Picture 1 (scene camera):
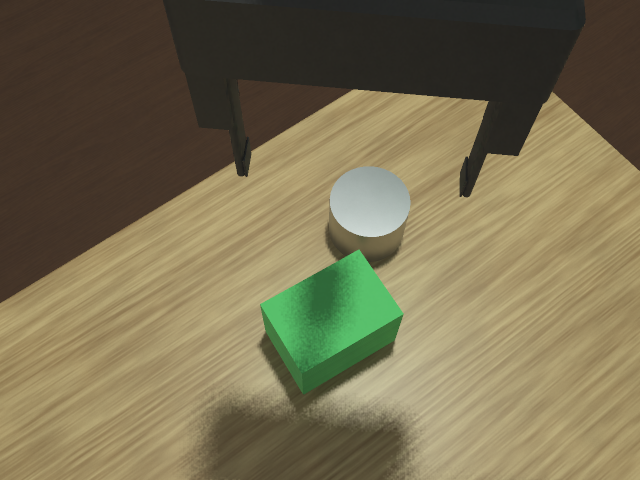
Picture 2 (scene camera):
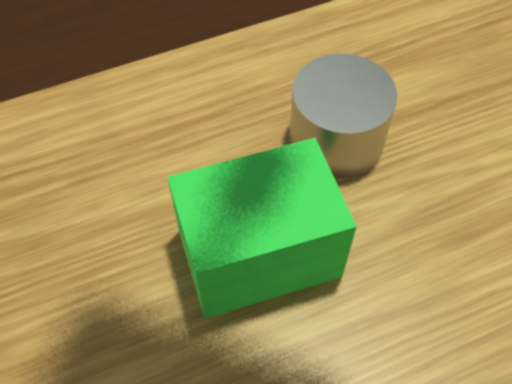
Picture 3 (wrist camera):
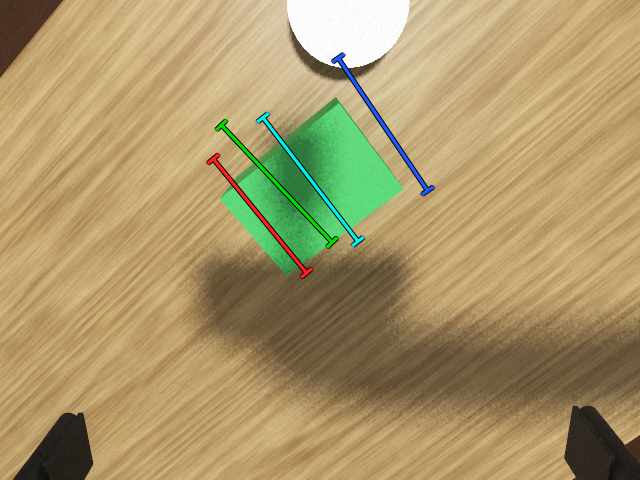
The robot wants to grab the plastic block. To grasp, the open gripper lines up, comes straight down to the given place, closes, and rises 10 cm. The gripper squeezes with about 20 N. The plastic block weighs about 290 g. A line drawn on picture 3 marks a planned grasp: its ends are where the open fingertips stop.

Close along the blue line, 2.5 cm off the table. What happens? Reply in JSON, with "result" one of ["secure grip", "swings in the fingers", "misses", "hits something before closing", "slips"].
{"result": "hits something before closing"}
